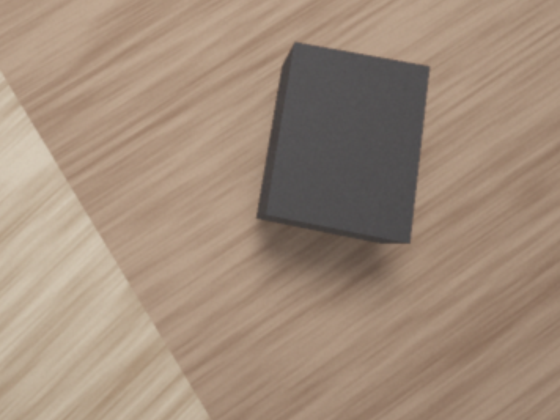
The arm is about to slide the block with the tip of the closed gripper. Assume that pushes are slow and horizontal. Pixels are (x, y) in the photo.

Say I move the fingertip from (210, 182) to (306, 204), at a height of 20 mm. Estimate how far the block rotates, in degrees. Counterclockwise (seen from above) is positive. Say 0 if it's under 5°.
22
